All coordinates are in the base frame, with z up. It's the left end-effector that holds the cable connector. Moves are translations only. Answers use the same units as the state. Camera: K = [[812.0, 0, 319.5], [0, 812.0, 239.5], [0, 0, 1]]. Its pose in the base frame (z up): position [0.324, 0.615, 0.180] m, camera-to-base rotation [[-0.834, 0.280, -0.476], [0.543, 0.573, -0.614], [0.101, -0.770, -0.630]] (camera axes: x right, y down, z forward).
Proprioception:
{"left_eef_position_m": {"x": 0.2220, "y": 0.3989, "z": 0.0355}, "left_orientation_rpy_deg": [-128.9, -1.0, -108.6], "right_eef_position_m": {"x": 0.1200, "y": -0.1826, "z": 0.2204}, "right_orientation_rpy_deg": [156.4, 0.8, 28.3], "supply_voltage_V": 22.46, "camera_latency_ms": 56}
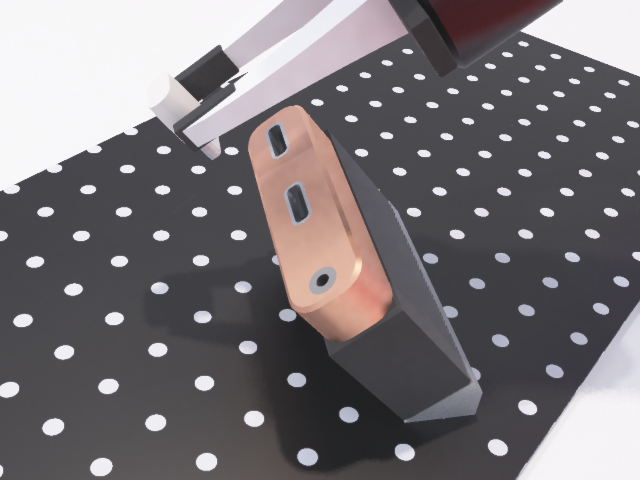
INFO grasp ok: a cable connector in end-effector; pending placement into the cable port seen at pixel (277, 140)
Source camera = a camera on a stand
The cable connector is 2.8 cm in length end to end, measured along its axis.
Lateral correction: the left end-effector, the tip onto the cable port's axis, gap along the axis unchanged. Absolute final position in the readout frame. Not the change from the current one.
{"x": 0.2088, "y": 0.4010, "z": 0.0464}

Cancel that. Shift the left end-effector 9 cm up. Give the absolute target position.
{"x": 0.2220, "y": 0.3989, "z": 0.1255}
